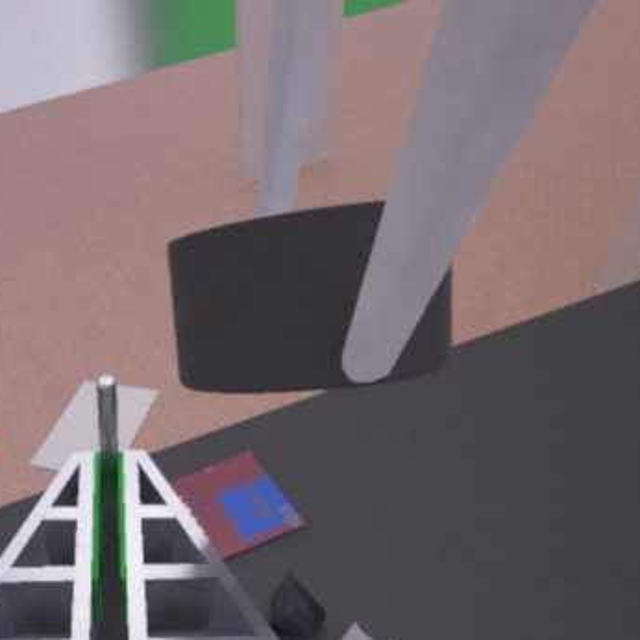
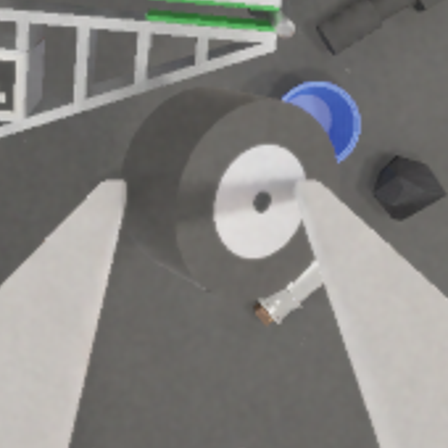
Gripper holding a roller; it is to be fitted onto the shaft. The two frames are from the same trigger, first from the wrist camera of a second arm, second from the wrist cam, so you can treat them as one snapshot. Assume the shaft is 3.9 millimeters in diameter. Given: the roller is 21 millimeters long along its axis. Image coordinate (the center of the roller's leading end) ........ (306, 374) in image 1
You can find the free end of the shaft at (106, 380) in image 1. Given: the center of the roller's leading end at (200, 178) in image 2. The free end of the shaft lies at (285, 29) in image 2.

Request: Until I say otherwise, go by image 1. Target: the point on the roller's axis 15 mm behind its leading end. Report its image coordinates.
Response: (301, 273)
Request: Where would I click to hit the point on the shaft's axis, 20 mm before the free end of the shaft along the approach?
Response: (102, 284)
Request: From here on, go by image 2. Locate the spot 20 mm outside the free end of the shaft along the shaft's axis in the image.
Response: (296, 42)
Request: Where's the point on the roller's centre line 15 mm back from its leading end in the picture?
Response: (242, 194)
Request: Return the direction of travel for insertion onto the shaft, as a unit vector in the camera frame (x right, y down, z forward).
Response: [0.00, -0.24, 0.97]
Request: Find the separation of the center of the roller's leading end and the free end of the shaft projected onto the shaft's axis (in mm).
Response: 13
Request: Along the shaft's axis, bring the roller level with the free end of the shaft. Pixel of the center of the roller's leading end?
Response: (199, 162)
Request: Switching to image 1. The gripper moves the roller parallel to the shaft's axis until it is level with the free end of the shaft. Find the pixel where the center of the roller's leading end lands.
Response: (291, 434)
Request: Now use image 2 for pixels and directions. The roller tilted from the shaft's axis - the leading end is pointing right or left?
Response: left
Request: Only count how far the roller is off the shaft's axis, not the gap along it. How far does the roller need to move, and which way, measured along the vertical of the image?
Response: 30 mm toward the top
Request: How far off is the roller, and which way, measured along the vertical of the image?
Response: 30 mm toward the bottom
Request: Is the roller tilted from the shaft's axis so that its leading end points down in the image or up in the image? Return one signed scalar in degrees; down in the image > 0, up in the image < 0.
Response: 2
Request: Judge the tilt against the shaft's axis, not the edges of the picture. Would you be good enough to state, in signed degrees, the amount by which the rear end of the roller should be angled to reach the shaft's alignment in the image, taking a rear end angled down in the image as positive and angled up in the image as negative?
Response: +2°
